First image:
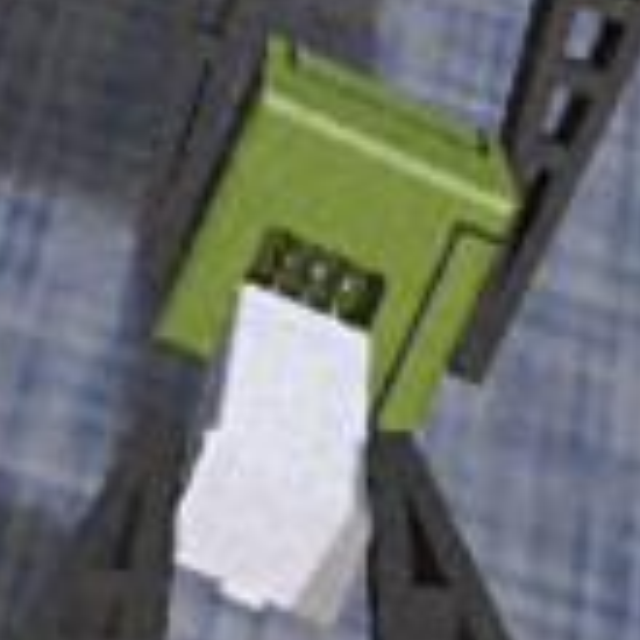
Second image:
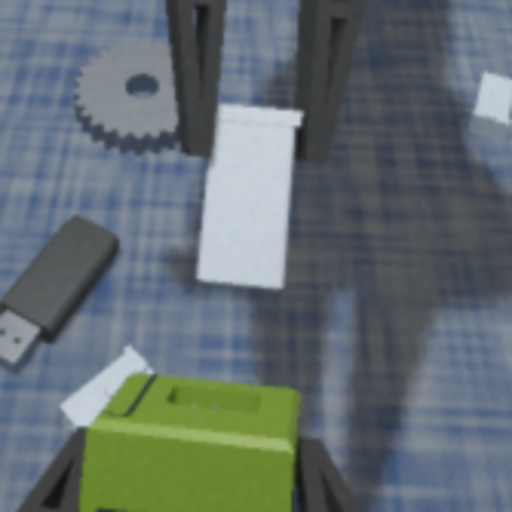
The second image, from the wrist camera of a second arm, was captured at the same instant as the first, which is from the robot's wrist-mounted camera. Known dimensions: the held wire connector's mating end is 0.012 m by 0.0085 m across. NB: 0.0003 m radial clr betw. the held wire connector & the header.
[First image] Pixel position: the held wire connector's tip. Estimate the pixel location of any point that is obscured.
x=288, y=351
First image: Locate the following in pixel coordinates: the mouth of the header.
x=310, y=294
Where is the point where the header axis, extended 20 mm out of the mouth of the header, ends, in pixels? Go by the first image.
x=306, y=413
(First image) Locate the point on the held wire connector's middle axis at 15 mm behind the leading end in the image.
x=276, y=461
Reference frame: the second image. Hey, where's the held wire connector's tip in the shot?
x=241, y=282
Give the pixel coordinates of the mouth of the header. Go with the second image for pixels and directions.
x=214, y=398
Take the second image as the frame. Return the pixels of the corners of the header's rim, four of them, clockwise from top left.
x=174, y=385, x=262, y=394, x=257, y=413, x=164, y=402
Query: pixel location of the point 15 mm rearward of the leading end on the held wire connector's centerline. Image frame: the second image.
x=250, y=171
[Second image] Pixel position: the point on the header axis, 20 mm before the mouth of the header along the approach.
x=226, y=246
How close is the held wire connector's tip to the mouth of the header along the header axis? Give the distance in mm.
15.6 mm
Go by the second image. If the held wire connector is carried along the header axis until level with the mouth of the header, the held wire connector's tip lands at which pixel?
x=232, y=404
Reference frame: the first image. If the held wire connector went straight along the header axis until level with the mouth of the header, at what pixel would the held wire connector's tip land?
x=292, y=264
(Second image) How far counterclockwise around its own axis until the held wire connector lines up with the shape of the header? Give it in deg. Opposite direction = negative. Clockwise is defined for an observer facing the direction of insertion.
-1.8
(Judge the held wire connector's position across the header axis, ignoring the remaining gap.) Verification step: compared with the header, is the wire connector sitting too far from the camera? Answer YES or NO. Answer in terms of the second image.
NO
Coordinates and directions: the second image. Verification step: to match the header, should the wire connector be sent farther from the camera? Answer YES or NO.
YES
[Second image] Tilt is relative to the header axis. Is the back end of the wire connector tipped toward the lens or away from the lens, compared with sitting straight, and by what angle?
Away from the lens, 3.3°
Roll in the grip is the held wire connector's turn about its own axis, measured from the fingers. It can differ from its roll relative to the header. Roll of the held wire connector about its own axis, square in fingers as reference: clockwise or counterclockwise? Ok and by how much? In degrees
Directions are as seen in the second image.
19.6 deg clockwise
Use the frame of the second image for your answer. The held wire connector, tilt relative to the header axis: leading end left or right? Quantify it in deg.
0.9 deg left
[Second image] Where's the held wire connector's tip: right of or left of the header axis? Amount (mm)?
2.5 mm right
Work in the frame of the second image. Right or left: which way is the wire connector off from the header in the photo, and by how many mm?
Right, 2.5 mm
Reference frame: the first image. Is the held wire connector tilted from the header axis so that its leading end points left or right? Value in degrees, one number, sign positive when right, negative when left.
1.8
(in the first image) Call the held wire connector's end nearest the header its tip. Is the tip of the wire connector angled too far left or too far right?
Too far right
